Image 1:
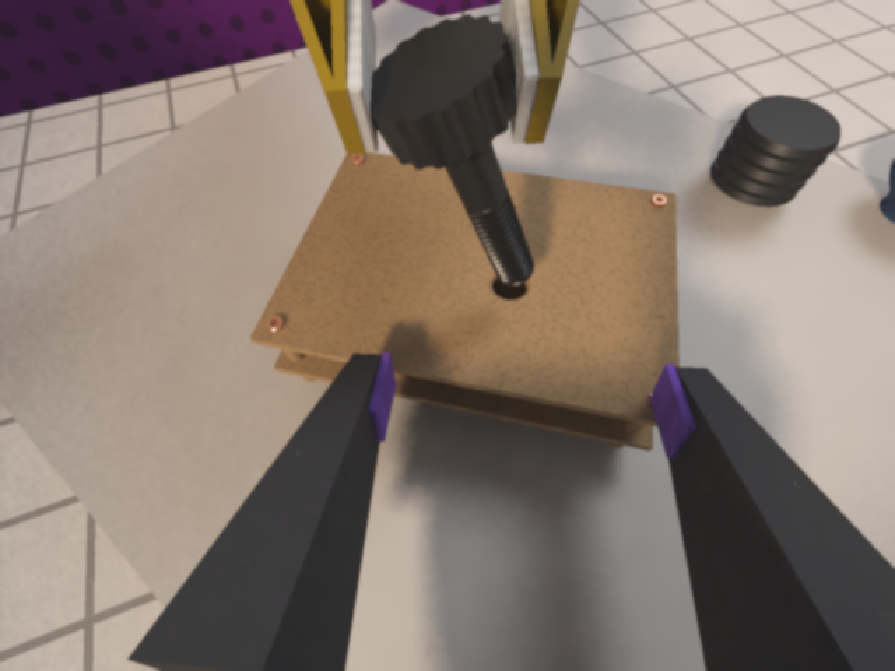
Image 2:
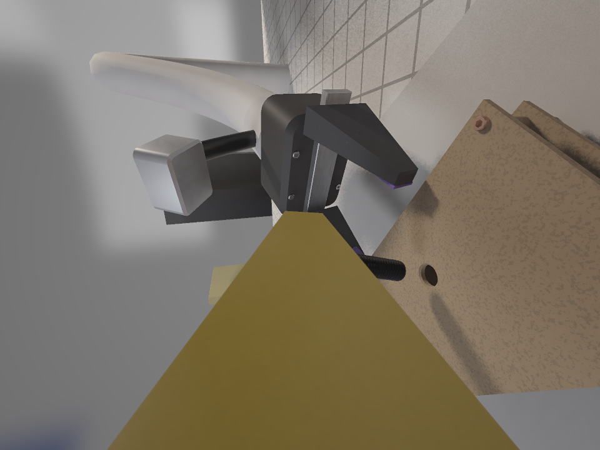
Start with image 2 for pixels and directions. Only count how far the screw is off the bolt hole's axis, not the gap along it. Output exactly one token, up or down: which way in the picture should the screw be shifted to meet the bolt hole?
down

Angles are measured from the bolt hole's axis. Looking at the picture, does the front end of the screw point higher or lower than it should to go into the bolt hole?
lower

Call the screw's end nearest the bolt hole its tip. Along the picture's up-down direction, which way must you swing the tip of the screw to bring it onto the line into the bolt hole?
Upward

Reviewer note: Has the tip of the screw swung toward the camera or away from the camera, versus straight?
The tip has swung 16° away from the camera.

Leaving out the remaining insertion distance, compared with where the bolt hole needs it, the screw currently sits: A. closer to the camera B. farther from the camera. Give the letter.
B
